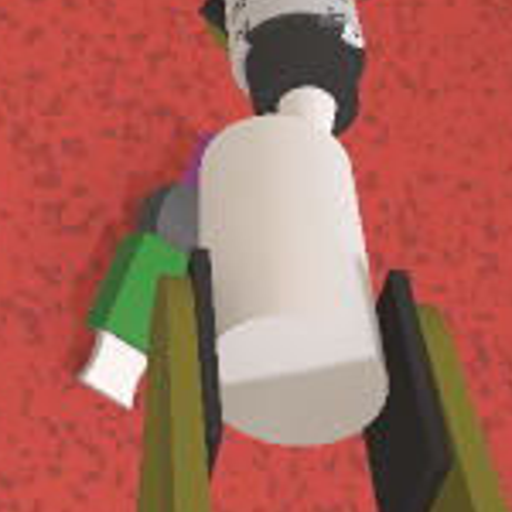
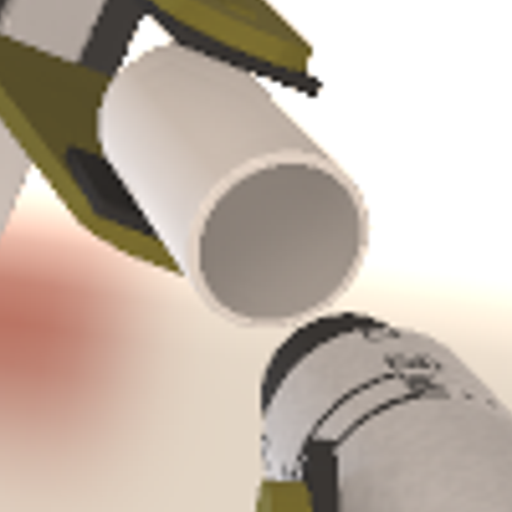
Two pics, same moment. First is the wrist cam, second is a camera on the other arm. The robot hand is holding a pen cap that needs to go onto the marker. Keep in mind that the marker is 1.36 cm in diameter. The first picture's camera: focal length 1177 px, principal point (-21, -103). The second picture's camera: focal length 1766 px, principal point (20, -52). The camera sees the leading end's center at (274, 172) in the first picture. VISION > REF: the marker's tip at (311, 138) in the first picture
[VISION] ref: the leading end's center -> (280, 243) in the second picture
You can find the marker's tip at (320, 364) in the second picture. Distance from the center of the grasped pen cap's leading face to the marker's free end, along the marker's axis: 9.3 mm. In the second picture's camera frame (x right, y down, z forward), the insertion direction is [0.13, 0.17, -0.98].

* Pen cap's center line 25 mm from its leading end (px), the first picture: (290, 353)
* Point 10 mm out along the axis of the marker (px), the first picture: (323, 204)
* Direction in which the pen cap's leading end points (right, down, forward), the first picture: [0.17, -0.44, 0.88]
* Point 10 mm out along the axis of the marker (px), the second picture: (285, 316)
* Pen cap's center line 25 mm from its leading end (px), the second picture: (188, 129)
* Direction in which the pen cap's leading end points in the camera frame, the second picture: [0.21, 0.28, -0.94]
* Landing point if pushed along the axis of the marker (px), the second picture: (313, 282)
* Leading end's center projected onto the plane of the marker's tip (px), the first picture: (266, 112)
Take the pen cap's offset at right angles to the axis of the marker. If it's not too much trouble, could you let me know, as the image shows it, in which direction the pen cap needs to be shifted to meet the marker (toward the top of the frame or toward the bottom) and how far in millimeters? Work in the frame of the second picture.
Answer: Toward the bottom of the frame, 7 mm
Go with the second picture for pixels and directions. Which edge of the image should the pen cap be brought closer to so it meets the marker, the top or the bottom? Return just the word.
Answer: bottom
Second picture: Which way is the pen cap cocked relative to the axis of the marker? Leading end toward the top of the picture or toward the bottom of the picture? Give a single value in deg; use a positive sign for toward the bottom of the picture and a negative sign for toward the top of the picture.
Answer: 7
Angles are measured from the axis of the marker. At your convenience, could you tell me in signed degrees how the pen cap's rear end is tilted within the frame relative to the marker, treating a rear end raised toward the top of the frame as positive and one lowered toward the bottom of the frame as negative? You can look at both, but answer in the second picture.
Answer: +7°
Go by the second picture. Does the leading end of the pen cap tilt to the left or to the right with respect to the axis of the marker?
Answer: Right
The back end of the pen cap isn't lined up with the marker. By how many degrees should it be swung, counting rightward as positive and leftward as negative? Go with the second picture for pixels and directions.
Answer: +5°
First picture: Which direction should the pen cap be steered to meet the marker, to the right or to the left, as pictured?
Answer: It should be steered to the right.
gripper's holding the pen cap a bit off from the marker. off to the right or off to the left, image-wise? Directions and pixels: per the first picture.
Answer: to the left
